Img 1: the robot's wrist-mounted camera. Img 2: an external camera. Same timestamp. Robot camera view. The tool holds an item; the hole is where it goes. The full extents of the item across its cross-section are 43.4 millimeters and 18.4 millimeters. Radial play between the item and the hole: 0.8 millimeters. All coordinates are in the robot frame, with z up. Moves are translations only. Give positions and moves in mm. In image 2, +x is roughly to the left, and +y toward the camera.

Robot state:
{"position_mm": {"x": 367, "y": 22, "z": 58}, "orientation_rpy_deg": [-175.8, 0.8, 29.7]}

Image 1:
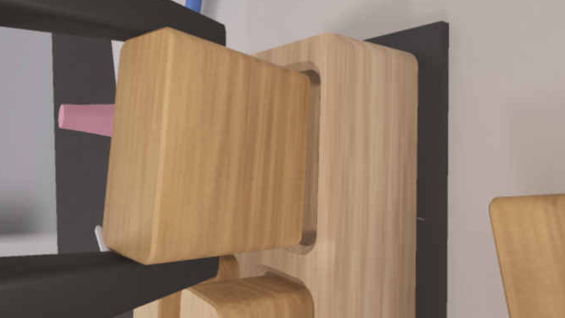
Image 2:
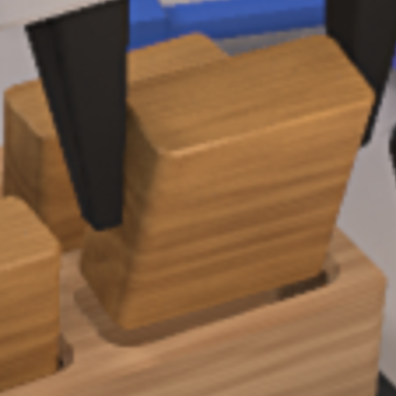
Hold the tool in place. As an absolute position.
{"x": 367, "y": 22, "z": 58}

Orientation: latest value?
[-175.8, 0.8, 29.7]
